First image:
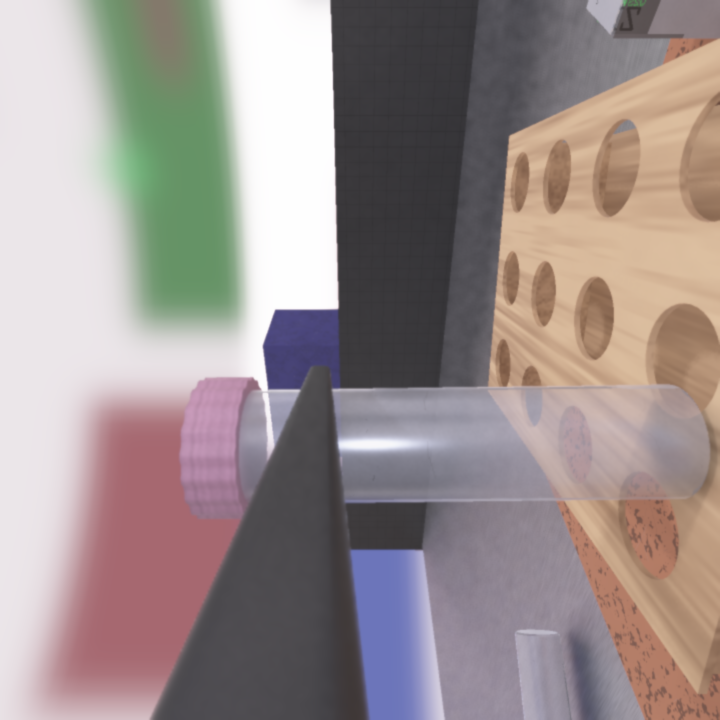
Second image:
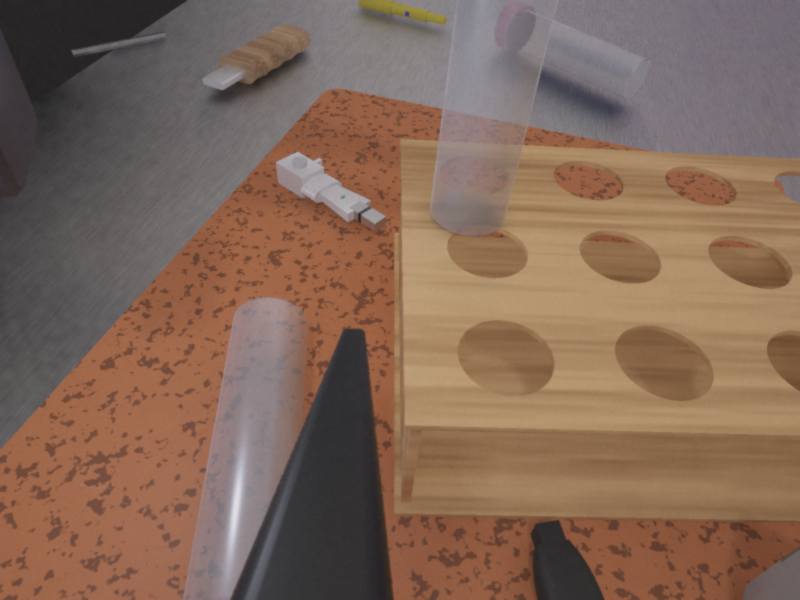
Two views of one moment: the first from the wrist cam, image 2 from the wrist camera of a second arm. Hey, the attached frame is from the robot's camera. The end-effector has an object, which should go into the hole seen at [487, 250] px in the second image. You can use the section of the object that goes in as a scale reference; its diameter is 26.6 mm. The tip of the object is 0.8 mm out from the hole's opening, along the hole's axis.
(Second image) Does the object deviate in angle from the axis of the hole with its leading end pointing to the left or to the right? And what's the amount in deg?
0 degrees
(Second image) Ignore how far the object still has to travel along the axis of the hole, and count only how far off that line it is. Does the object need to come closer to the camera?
Yes.
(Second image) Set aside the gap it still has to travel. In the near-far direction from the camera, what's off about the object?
It's too far from the camera.
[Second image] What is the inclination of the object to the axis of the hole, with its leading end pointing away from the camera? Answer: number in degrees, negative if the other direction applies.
-1
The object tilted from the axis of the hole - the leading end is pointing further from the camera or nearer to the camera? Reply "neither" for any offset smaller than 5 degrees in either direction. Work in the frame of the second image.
neither
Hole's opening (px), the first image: (679, 361)
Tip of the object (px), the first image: (674, 440)
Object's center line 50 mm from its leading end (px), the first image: (462, 443)
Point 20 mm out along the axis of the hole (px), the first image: (594, 361)
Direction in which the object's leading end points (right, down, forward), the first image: [1.00, -0.02, -0.02]
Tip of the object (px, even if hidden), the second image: (466, 214)
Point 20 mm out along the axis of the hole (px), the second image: (498, 201)
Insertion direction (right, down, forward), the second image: [-0.06, 0.70, 0.71]
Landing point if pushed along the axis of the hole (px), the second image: (466, 216)
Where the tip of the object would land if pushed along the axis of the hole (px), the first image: (678, 440)
